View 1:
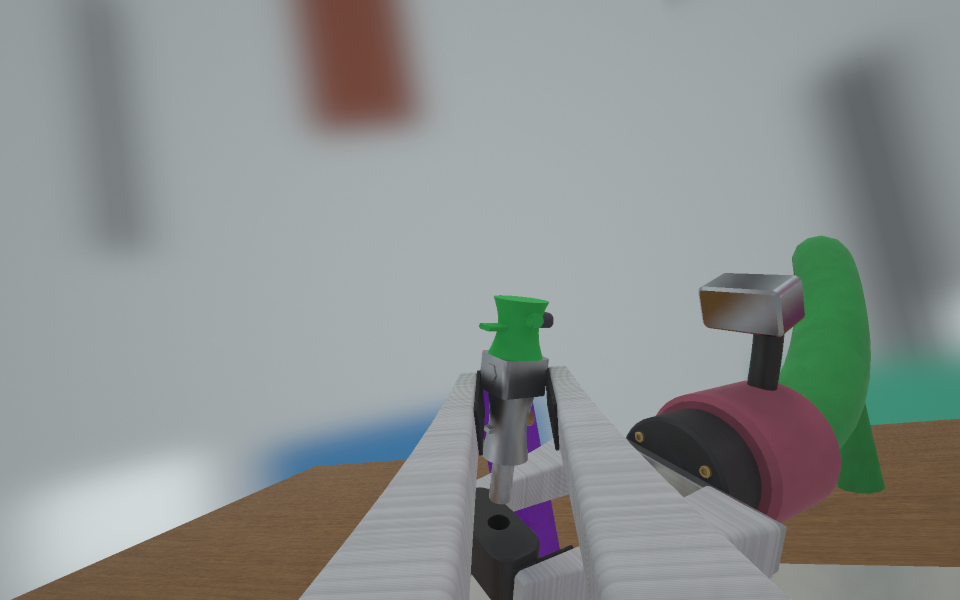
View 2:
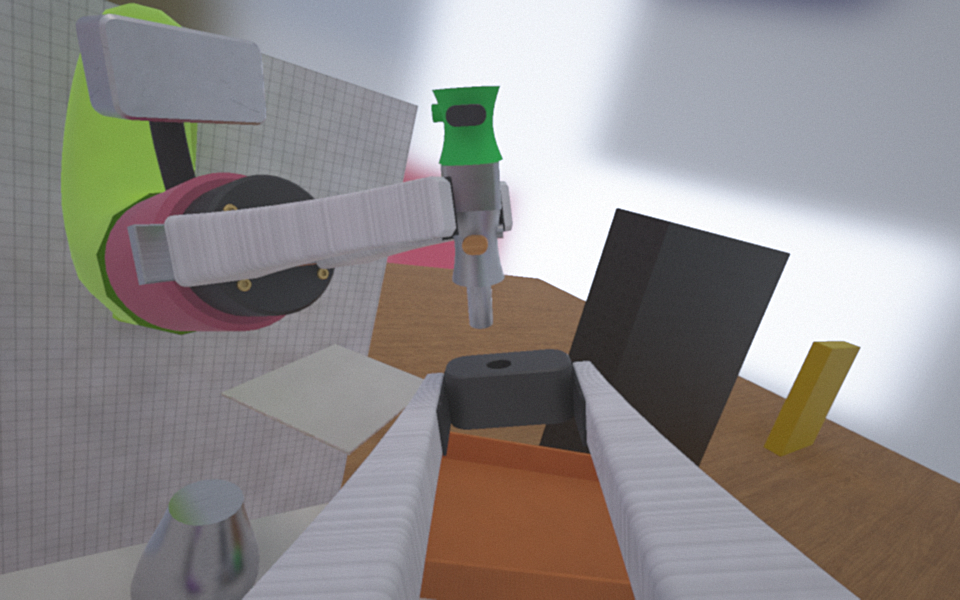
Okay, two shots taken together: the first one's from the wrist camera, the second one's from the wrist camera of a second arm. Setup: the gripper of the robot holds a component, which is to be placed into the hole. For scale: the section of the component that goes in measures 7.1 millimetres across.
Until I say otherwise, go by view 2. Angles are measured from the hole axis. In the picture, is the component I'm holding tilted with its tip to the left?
Yes
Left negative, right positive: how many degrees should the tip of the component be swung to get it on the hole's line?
2°
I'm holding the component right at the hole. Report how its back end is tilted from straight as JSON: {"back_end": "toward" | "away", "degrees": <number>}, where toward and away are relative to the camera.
{"back_end": "toward", "degrees": 9}
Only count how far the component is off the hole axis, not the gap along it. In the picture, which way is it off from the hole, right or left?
left
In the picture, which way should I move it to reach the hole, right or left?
right
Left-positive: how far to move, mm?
-4.1 mm
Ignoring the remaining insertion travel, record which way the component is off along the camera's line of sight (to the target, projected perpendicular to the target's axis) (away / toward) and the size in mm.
Away, 2.6 mm
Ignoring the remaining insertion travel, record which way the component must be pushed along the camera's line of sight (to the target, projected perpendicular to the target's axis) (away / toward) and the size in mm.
Toward, 2.6 mm
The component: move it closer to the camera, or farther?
Closer
